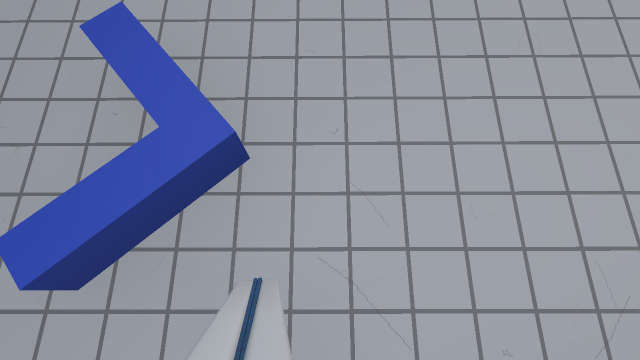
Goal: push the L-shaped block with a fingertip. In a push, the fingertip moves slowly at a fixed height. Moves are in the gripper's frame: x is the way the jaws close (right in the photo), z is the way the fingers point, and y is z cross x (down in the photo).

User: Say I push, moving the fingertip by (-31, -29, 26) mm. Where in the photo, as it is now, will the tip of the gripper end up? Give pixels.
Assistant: (164, 165)

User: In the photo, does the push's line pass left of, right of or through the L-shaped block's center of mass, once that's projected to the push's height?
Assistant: Through it

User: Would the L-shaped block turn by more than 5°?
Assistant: No.

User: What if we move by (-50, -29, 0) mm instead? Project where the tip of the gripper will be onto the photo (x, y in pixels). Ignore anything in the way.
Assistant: (45, 205)

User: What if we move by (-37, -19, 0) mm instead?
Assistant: (109, 236)
